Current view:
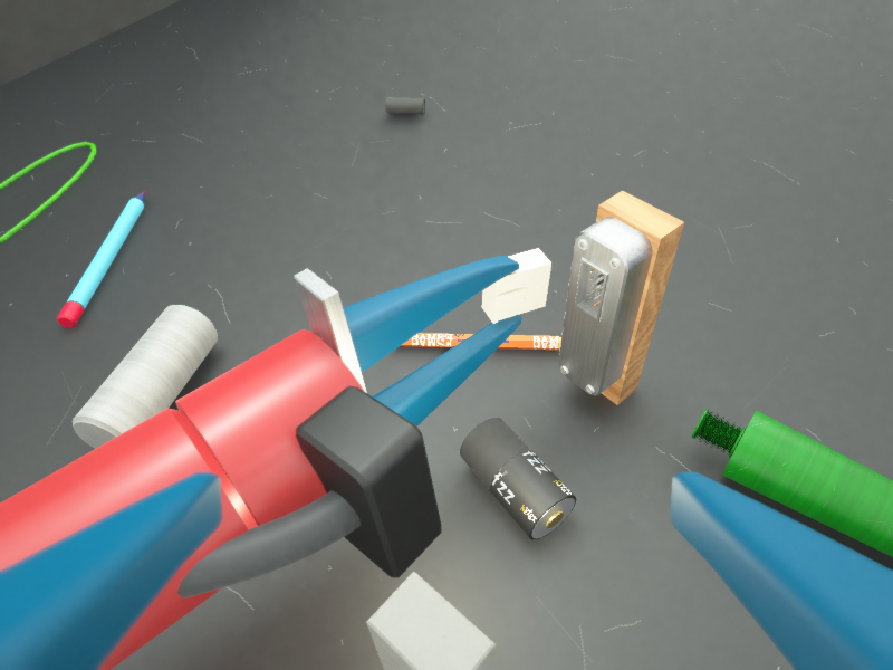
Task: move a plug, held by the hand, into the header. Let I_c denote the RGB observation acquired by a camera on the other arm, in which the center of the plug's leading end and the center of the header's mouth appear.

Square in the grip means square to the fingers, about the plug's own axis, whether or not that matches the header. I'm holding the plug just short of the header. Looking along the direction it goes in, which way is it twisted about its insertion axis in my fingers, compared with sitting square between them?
Clockwise

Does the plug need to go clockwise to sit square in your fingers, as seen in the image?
No

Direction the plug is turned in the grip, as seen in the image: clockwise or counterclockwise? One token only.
clockwise

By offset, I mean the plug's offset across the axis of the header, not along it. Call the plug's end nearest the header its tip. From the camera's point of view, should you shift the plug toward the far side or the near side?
The near side

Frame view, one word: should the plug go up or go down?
down

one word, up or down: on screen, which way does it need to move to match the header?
down

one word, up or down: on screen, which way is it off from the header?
up

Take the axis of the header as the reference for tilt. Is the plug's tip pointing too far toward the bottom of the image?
Yes

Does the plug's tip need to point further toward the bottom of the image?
No

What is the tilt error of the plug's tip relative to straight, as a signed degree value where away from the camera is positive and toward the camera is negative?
-8°

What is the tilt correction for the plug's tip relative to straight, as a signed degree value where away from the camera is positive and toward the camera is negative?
+8°
